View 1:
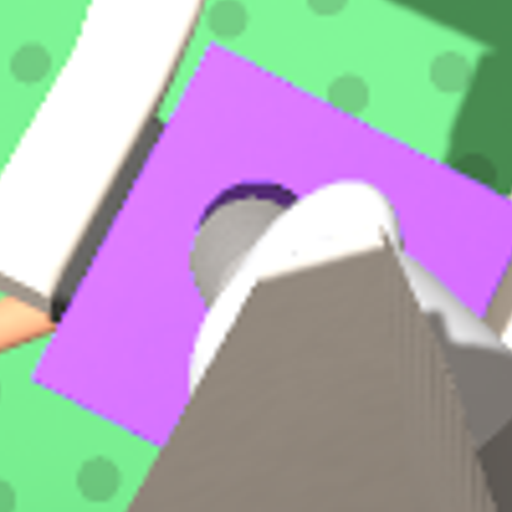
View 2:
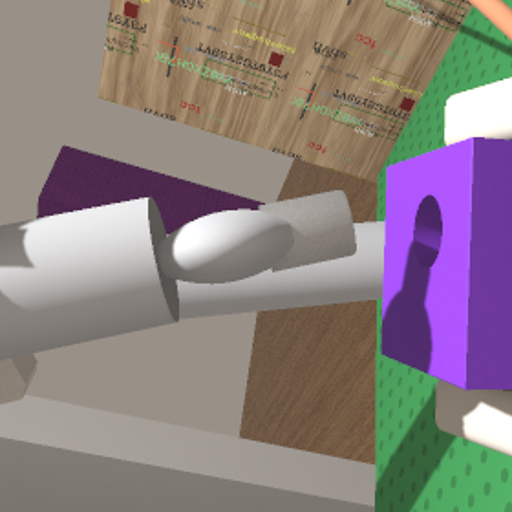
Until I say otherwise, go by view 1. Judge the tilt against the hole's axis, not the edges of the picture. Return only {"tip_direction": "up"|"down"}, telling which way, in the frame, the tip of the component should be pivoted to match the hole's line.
{"tip_direction": "down"}
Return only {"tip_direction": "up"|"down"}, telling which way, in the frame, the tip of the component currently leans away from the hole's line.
{"tip_direction": "up"}
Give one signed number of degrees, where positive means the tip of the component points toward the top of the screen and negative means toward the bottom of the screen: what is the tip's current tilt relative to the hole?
14
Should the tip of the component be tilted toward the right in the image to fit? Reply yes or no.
yes
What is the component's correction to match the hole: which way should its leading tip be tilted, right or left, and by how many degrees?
Right, 8 degrees
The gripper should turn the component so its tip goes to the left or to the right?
So the tip goes to the right.
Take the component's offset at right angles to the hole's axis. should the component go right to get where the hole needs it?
yes
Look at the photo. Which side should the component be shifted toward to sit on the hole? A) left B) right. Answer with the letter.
B
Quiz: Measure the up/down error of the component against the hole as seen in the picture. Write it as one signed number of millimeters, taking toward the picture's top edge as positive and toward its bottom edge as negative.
-1 mm
